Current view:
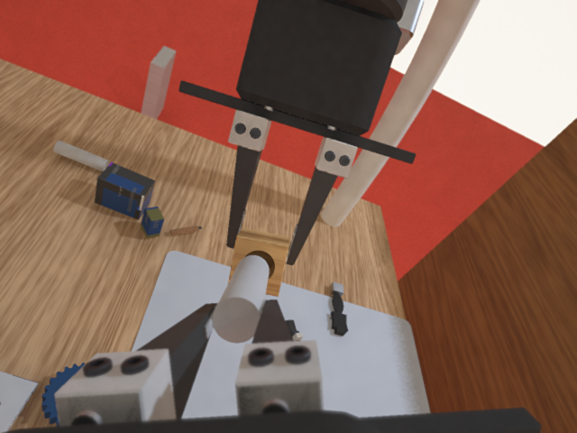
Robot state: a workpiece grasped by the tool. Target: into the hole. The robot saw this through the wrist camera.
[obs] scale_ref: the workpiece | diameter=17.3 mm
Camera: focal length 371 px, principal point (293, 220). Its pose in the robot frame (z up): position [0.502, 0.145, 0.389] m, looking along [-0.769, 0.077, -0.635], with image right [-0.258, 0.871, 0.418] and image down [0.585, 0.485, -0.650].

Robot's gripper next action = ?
Move the workpiece 2 mm right and 1 mm towards the camera. Then guide it straight in.
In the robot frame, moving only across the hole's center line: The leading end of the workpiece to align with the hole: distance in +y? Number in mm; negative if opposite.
2
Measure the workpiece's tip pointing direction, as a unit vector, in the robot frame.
[-0.84, 0.00, -0.55]
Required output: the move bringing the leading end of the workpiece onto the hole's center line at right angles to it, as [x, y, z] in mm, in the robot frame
[-0.7, 1.8, 1.1]
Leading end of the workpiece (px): (252, 271)
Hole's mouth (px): (258, 266)
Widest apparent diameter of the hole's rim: 33 px
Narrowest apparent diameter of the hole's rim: 32 px
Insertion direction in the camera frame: [-0.01, -0.14, 0.99]
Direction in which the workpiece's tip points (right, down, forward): [-0.02, -0.14, 0.99]
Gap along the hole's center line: 8 mm
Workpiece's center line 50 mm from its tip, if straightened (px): (240, 305)
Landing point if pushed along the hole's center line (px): (254, 267)
